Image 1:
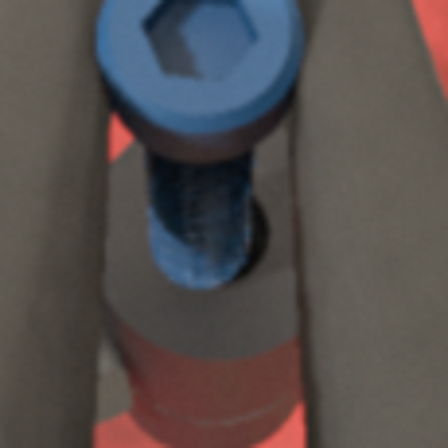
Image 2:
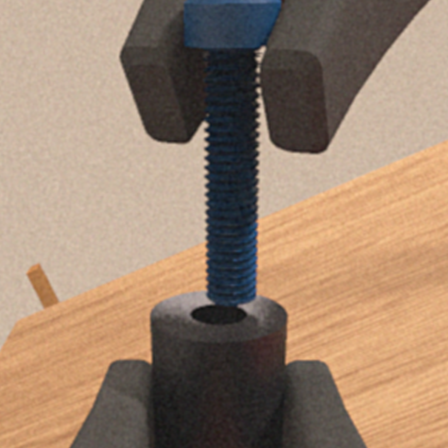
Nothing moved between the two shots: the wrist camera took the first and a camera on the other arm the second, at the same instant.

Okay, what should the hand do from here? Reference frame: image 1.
Shift the grasped component 1.0 mm right and 1.2 mm away from the camera. Then push it straight in.
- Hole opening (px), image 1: [216, 231]
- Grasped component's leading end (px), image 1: [199, 241]
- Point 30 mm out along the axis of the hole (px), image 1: [226, 49]
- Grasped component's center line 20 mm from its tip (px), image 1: [199, 119]
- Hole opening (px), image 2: [218, 313]
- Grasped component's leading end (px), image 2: [231, 296]
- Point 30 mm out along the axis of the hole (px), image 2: [219, 26]
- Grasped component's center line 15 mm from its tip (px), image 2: [231, 163]
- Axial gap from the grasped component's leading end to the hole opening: 1.9 mm
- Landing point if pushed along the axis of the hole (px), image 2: [231, 311]
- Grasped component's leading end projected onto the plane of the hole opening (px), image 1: [199, 250]
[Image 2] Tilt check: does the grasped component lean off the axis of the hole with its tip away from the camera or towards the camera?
Away
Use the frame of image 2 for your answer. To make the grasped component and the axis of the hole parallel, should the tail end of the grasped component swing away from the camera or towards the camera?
Away
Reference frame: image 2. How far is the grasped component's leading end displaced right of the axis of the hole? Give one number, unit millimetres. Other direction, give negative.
1.4
